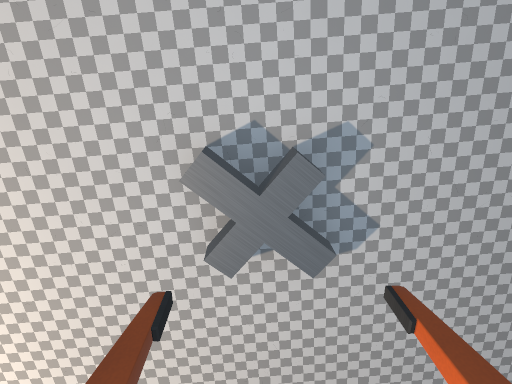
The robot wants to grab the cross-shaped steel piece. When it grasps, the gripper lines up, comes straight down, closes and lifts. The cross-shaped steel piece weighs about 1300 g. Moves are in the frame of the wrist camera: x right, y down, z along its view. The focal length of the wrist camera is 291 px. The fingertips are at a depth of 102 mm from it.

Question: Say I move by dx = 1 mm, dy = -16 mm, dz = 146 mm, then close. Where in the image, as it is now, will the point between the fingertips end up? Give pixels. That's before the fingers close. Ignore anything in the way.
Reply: [266, 214]

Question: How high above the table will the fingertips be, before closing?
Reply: 13 mm

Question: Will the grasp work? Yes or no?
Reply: Yes
